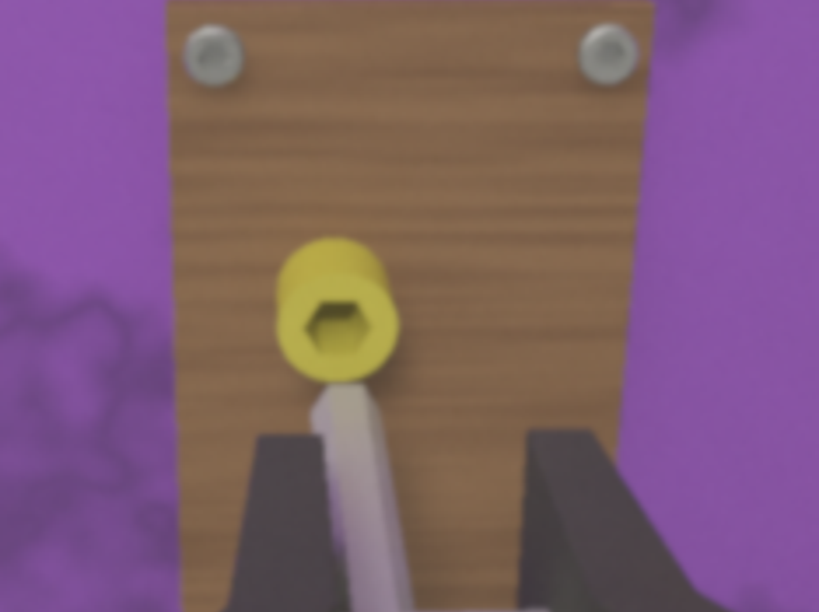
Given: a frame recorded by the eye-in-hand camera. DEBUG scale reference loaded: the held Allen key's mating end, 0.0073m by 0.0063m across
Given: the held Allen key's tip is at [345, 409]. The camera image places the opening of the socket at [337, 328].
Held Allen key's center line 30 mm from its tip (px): [367, 586]
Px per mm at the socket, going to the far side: 8.1
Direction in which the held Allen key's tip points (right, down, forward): [-0.05, -0.29, 0.96]
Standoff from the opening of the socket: 6.2 mm
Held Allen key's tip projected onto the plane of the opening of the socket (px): [341, 381]
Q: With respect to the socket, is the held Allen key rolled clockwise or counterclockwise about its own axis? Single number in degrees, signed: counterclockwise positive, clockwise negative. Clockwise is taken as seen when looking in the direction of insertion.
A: 0
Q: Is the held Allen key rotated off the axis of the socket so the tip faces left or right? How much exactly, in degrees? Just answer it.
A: 0°
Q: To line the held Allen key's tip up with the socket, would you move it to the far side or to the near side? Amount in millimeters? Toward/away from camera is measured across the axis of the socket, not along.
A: Near side, 6.7 mm
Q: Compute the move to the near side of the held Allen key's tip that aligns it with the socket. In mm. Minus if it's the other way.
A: 6.7
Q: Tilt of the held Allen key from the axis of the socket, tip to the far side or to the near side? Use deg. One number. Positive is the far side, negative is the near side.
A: 0
